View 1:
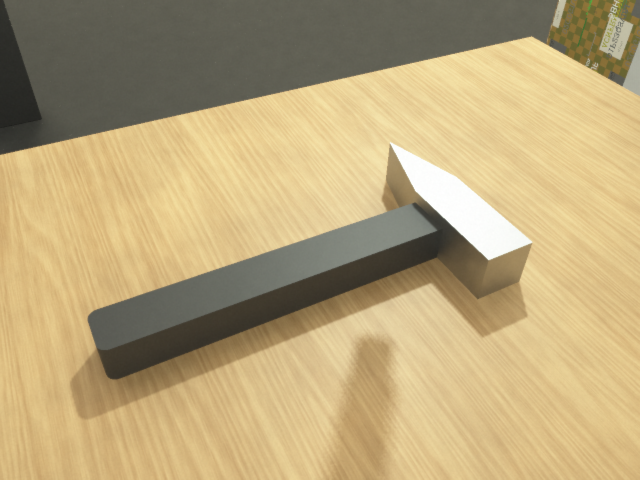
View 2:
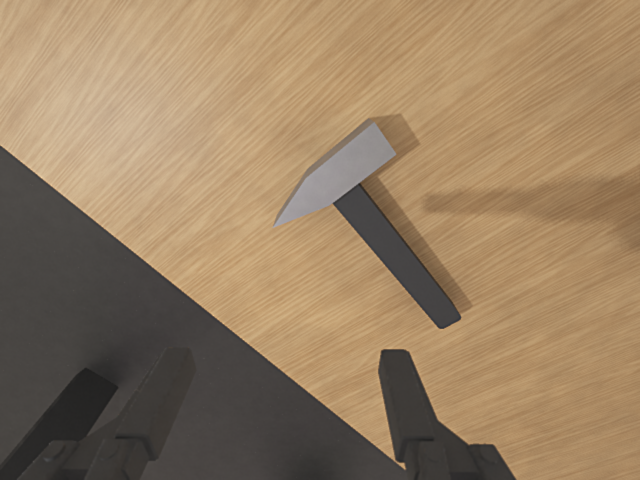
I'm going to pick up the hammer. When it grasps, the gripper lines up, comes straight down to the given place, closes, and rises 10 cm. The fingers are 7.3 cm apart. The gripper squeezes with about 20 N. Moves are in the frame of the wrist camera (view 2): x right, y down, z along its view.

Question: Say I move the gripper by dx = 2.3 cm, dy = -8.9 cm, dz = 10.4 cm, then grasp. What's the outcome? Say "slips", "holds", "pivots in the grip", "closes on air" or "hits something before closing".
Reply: closes on air

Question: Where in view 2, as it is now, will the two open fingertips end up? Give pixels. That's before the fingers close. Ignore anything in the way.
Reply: (284, 184) and (382, 185)

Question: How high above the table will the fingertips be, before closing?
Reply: 3.3 cm

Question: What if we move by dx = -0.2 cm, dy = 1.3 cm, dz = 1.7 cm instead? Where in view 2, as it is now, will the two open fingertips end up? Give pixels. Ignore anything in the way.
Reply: (206, 372) and (367, 373)

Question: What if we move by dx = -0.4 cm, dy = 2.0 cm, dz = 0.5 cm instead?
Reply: (188, 403) and (366, 405)

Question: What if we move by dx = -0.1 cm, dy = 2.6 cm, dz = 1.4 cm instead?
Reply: (204, 405) and (369, 406)

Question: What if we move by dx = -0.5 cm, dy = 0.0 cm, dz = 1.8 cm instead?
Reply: (200, 343) and (361, 345)

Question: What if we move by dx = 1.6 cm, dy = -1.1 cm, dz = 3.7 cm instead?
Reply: (255, 308) and (395, 310)

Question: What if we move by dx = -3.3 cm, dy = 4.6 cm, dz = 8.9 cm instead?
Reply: (201, 374) and (306, 375)

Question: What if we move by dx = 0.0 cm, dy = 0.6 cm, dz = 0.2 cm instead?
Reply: (196, 373) and (378, 374)
